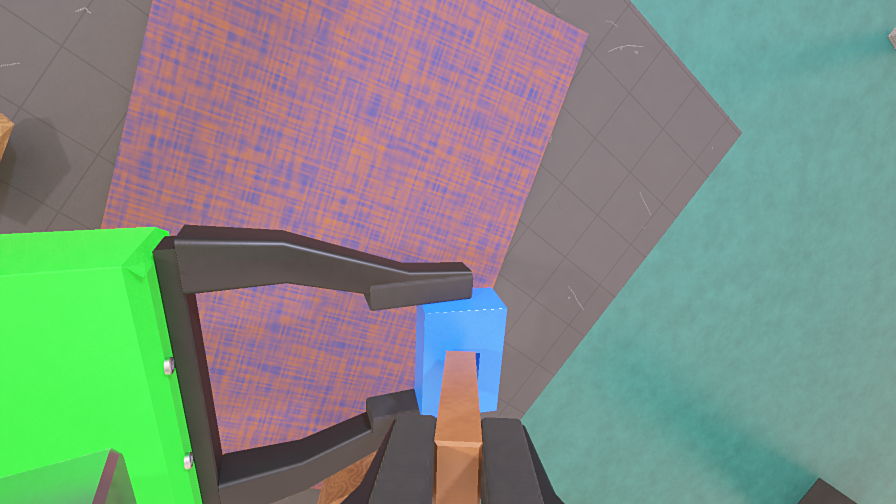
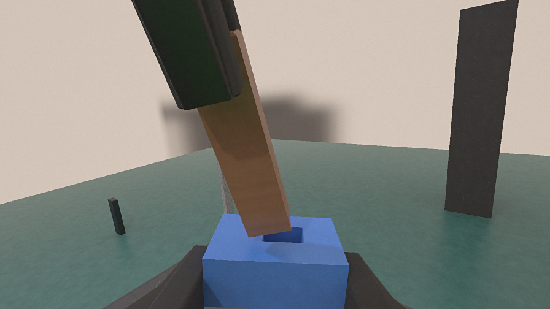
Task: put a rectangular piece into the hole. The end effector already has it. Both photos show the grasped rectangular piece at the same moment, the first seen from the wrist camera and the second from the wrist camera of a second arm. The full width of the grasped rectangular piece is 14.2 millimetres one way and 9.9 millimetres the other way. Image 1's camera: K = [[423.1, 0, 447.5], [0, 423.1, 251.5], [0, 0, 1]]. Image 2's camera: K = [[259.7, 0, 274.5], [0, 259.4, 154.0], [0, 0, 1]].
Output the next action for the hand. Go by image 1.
Tilt the rectangular piece's rear end 8° right and 20° to the far side, pivoting on its leading end. Shift the rectangular piece 1.7 mm right and 5.7 mm to the far side. Then push it straight in.
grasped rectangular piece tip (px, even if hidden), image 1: (460, 370)
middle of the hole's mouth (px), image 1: (465, 370)
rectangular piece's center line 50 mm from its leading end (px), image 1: (458, 450)
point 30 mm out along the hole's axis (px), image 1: (491, 430)
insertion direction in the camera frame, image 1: [-0.22, -0.34, 0.92]
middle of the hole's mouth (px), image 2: (283, 234)
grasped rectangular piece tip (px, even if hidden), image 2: (270, 224)
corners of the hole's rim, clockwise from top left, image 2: (264, 226), (302, 227), (304, 243), (262, 241)
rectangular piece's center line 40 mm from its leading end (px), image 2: (234, 116)
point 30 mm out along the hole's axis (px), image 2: (286, 153)
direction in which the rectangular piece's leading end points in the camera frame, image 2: [0.23, 0.85, 0.48]
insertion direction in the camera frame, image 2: [-0.03, 0.97, 0.25]
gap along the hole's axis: 5.7 mm
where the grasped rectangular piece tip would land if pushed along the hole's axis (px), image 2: (270, 239)
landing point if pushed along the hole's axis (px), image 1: (456, 361)

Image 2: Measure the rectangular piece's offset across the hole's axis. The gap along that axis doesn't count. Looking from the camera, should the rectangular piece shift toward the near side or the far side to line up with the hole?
Far side

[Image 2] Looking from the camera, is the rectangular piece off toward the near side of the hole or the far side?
Near side

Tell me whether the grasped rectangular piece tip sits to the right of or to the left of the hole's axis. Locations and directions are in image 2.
left

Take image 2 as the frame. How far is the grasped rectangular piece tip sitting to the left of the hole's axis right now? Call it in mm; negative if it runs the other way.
4.6
